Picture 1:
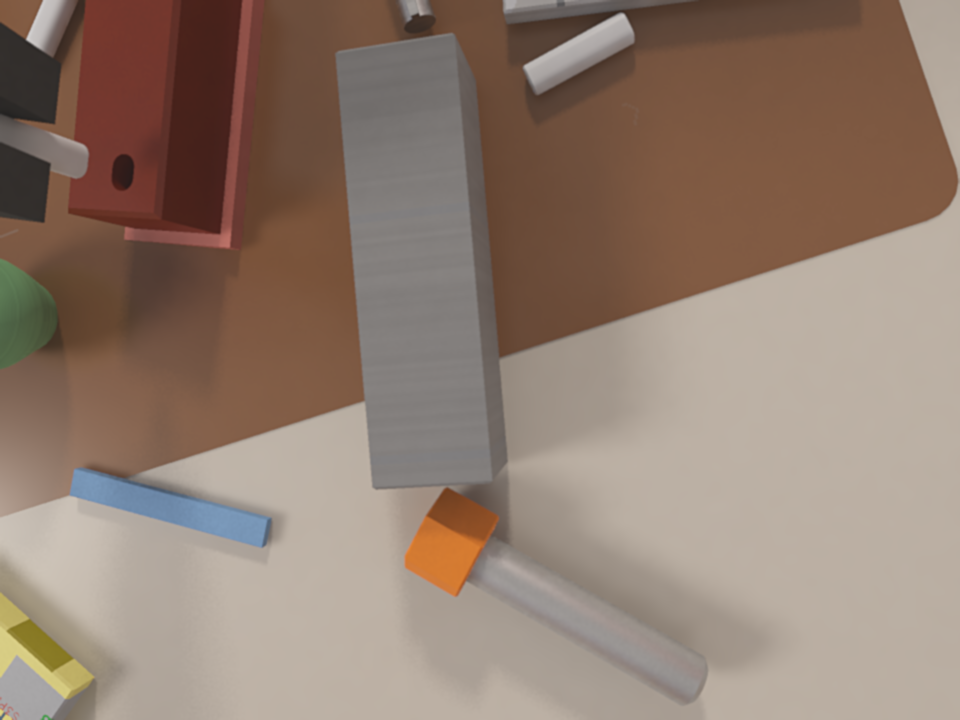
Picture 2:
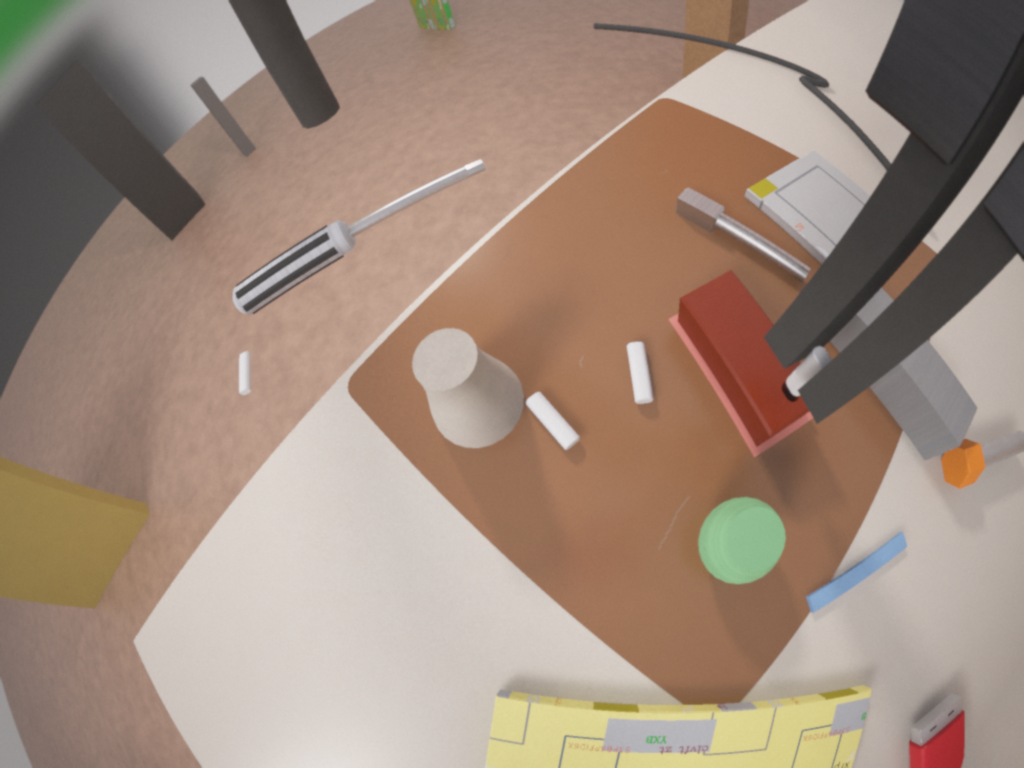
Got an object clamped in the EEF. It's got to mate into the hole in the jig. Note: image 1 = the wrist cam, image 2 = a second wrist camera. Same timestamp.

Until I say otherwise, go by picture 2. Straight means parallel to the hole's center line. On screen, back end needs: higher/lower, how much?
Lower, 2°
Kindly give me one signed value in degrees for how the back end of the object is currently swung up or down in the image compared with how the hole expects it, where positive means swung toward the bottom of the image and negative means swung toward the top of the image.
-2°
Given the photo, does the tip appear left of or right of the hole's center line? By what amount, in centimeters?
0.2 cm left
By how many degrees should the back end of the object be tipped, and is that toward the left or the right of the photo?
3°, toward the left.
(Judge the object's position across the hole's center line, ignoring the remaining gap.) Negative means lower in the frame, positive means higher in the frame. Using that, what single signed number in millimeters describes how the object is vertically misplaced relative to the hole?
-1 mm
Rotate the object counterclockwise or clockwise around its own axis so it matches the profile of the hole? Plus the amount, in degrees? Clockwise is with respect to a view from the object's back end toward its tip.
1 degree counterclockwise
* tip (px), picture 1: (79, 161)
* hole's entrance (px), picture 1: (122, 172)
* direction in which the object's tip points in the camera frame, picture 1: [0.24, 0.00, 0.97]
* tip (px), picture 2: (794, 386)
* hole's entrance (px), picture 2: (790, 391)
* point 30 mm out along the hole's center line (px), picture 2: (820, 360)
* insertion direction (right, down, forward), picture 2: [0.31, 0.31, 0.90]
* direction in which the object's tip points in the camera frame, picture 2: [0.26, 0.34, 0.90]
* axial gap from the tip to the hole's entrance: 0.9 cm
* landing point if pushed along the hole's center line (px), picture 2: (786, 394)
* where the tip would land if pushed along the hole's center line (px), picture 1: (114, 172)
